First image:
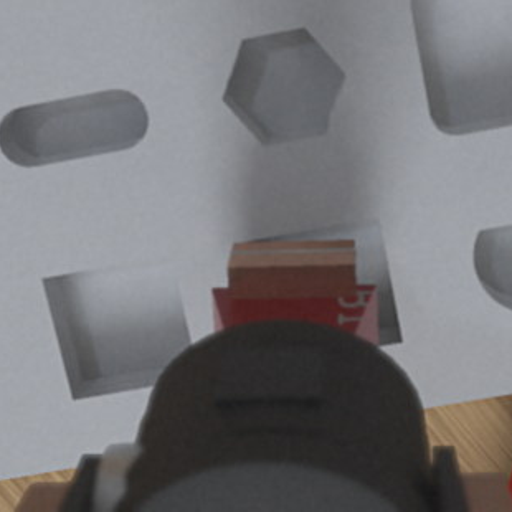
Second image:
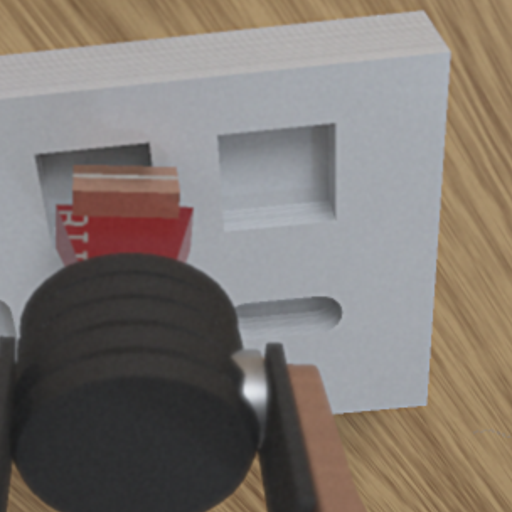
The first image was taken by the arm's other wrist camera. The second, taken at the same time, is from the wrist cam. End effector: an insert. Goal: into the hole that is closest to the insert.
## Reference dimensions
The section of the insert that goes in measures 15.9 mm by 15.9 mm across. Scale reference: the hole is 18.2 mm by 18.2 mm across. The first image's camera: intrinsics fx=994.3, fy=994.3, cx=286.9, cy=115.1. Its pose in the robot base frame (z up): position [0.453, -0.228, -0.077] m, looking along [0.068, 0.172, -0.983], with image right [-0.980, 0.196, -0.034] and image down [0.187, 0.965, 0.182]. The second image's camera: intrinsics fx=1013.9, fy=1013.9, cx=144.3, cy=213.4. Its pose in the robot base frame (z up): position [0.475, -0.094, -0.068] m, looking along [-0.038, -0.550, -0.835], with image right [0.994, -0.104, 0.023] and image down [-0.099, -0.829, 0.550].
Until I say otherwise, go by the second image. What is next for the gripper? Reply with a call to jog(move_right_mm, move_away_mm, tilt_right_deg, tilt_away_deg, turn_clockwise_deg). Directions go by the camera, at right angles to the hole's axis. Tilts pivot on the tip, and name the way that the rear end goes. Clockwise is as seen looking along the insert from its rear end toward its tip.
jog(-3.8, -0.7, -1, 4, -9)
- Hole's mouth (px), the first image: [325, 292]
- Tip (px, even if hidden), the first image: [296, 294]
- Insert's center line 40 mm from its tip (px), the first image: [280, 470]
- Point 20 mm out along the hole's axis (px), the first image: [326, 353]
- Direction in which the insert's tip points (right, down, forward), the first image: [0.05, -0.24, 0.97]
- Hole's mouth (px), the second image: [99, 197]
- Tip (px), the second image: [123, 208]
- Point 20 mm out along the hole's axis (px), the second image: [97, 271]
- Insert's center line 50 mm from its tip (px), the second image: [133, 419]
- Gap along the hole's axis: 2.1 mm
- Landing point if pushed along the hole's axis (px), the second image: [123, 201]
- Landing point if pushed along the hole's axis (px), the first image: [297, 289]
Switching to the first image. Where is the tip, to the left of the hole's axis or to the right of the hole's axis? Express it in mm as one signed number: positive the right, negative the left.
-3.9
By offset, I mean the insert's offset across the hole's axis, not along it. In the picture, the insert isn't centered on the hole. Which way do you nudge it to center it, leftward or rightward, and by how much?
Rightward, 3.9 mm
